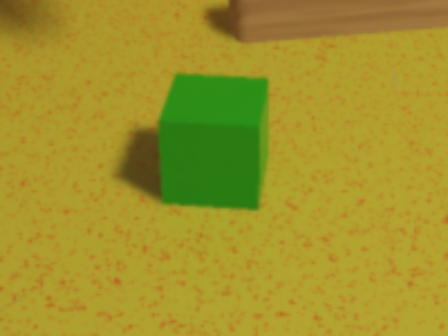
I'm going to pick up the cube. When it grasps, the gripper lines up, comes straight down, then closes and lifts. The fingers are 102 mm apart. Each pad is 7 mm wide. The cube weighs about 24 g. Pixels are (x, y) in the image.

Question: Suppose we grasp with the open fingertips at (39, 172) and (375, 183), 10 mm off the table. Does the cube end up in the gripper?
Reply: Yes
